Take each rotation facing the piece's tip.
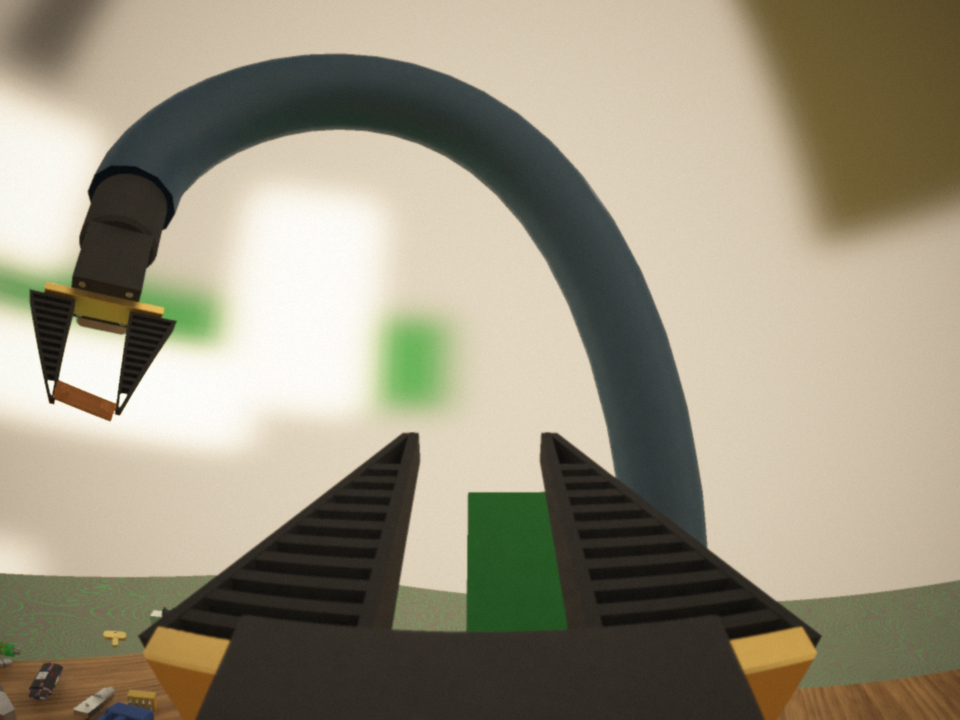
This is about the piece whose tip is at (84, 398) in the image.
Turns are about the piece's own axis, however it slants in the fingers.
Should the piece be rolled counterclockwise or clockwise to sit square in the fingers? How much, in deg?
Counterclockwise, 11.3°
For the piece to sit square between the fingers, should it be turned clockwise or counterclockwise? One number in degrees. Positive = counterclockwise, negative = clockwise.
11.3
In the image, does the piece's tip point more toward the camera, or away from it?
Toward
